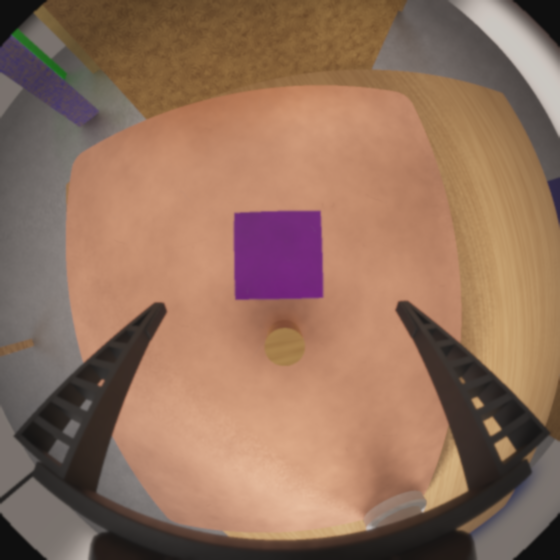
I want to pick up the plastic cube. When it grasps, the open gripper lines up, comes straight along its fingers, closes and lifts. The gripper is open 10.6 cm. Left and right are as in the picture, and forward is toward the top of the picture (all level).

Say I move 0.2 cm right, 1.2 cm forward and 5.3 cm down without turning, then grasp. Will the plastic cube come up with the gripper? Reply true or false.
true
